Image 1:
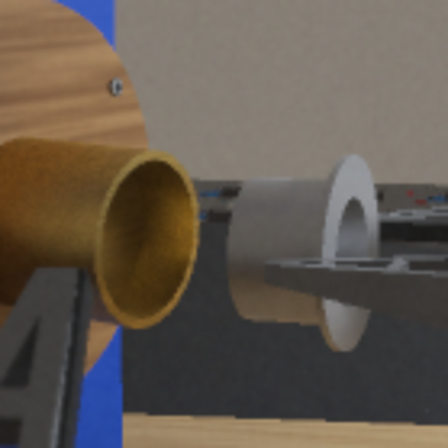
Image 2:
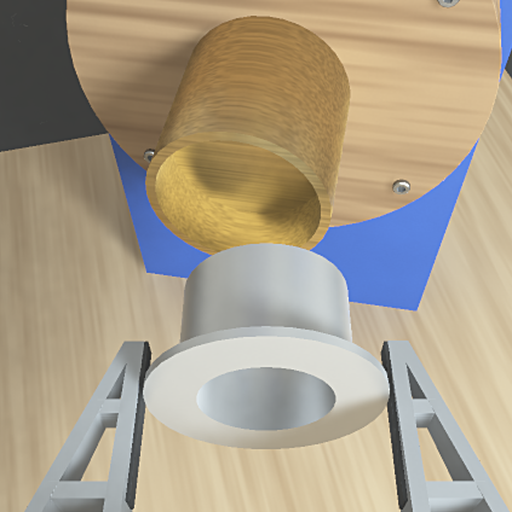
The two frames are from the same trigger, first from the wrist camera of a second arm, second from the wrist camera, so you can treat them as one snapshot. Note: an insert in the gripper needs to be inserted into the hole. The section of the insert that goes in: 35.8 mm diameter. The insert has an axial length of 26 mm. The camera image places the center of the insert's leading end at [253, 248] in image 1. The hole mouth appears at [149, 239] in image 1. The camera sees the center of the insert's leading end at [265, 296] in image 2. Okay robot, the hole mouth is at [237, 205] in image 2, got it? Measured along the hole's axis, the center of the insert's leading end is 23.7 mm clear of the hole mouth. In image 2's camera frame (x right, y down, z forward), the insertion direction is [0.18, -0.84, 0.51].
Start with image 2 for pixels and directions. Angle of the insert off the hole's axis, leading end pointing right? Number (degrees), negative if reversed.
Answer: -10

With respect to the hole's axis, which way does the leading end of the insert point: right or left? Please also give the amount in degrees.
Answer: left, 10°

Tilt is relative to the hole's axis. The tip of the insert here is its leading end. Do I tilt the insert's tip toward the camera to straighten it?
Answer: Yes.
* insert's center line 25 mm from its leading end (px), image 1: [349, 253]
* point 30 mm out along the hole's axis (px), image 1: [252, 253]
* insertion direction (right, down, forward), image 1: [-0.89, -0.11, 0.45]
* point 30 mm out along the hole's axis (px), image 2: [209, 308]
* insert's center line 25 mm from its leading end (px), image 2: [266, 398]
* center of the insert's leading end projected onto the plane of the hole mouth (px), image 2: [283, 215]
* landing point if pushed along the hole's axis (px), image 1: [174, 237]
